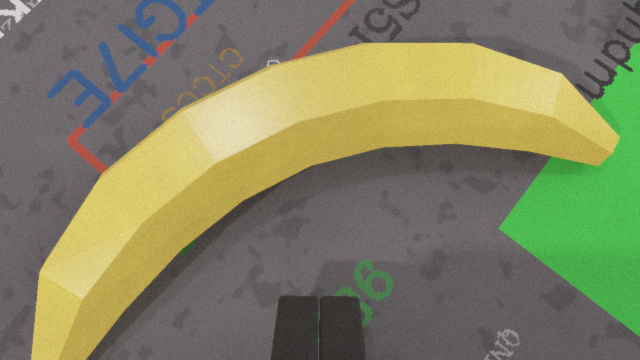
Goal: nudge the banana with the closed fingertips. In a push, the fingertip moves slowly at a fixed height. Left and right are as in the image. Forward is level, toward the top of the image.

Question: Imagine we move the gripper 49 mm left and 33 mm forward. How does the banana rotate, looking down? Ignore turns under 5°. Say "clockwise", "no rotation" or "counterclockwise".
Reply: clockwise
